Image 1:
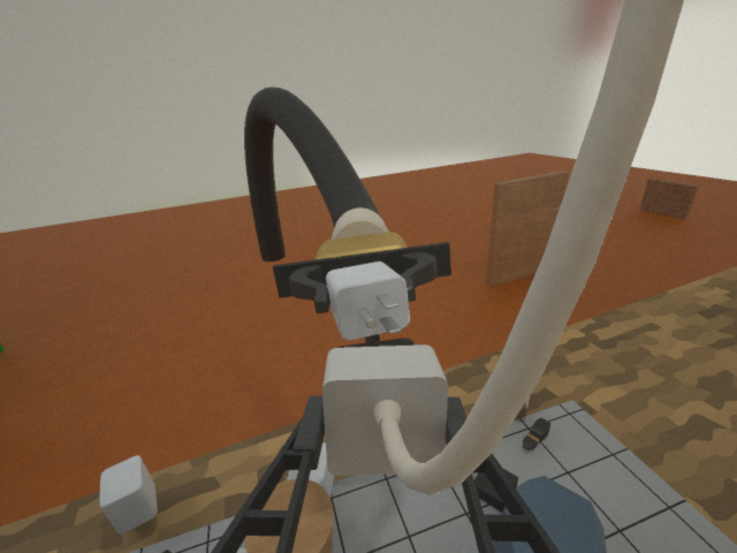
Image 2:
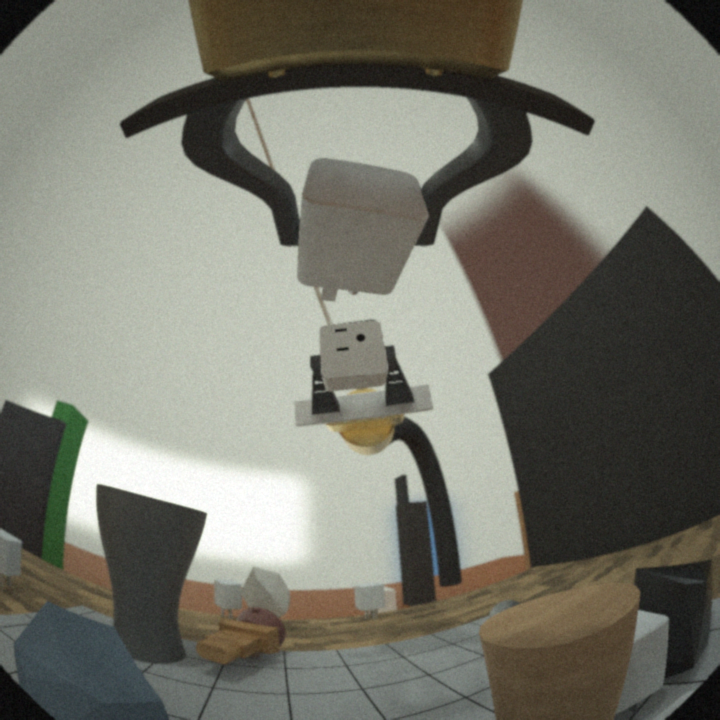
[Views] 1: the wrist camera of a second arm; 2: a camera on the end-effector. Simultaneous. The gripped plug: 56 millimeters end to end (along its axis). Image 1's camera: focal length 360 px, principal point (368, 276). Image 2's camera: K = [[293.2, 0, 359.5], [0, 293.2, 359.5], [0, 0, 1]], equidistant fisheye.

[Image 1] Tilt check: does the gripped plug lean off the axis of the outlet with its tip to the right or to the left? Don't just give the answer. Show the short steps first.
Tip at (383, 321)
50 mm back along its center line: (360, 291)
If it were straight, that would be at (377, 286)
The difference has a component of 16.7 px to the left
At about 1.67 px/mm, that's 16.7 / 1.67 = 10.0 mm
Its back end leans asin(10.0 / 50) = 12° that way, so its tip points to the right
Answer: right
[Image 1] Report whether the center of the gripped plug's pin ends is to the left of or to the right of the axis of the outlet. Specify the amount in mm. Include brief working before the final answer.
Tip at (383, 321), outlet at (382, 374)
Gap along the axis ≈ 43.6 mm
Pushed straight in, it lands at (392, 373)
Its miss has a component of 10.0 px to the right
Scale that way ≈ 2.85 px/mm
Offset = 10.0 / 2.85 = 3.5 mm
Answer: right, 3.5 mm
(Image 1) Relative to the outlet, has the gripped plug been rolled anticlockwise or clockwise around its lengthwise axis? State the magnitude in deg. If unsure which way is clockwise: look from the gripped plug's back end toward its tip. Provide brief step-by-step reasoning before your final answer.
Across its tip, its midline runs from (366, 325) to (399, 317)
Matched to the outlet, that would run from (366, 323) to (400, 319)
So it's rolled about 6° clockwise
Answer: clockwise, 6°
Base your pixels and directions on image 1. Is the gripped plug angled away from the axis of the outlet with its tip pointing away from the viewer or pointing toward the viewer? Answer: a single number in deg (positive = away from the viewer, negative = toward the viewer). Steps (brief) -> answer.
Tip at (383, 321)
50 mm back along its center line: (360, 291)
If it were straight, that would be at (377, 286)
The difference has a component of 1.4 px away from the viewer
At about 1.58 px/mm, that's 1.4 / 1.58 = 0.9 mm
Its back end leans asin(0.9 / 50) = 1° that way, so its tip points toward the viewer
Answer: -1
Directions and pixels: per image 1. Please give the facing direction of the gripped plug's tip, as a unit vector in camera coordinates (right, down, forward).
[0.23, 0.24, -0.94]
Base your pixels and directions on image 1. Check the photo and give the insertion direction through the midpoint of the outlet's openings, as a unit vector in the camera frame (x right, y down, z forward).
[0.03, 0.30, -0.95]
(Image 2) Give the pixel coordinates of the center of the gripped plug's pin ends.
(340, 290)
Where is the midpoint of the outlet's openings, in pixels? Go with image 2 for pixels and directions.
(350, 338)
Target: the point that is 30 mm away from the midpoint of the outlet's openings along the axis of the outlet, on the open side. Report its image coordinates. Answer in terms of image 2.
(348, 307)
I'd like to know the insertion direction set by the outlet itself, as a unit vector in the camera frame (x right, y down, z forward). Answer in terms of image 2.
[0.00, 0.44, 0.90]
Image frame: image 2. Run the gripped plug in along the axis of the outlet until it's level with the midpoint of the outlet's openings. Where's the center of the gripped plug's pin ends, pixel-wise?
(344, 338)
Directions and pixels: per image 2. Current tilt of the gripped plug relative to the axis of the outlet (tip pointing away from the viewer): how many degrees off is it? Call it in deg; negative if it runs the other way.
+2
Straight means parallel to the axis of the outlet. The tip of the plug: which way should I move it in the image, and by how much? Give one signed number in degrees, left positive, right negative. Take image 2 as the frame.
-11°
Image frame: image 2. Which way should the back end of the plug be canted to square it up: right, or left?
It should be canted left.
